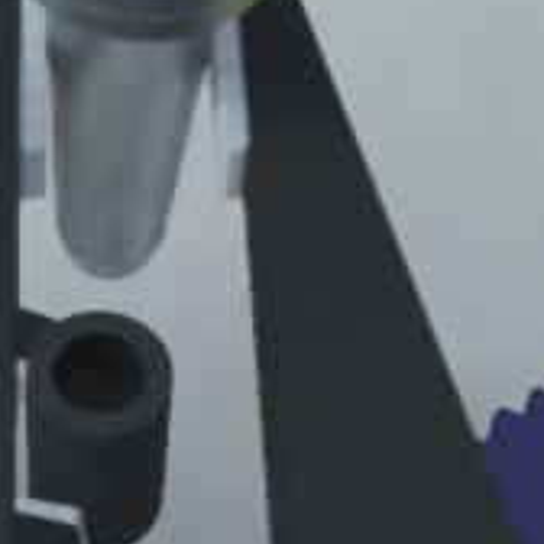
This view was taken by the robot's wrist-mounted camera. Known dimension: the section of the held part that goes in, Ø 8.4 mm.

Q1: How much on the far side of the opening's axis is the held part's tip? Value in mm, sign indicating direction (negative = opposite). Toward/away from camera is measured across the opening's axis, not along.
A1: -4.6
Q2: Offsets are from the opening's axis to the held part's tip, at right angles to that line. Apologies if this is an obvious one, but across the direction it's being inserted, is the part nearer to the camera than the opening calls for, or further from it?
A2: nearer
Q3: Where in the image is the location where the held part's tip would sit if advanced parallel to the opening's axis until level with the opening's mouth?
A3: [101, 411]
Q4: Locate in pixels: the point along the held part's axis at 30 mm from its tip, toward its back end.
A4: [125, 71]
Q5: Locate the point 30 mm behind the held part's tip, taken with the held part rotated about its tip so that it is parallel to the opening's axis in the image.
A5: [116, 20]
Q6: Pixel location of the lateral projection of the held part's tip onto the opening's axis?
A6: [105, 208]
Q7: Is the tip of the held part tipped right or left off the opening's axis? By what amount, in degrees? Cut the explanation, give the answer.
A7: Left, 2°
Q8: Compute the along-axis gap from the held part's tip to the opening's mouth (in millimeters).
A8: 26.8 mm
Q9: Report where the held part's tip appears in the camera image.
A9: [107, 249]
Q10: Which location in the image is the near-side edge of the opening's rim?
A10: [98, 413]
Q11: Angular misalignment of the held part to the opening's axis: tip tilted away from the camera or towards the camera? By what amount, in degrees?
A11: Away, 9°
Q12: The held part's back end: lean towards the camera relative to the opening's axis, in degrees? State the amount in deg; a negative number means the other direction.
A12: 9
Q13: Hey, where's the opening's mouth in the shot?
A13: [99, 372]
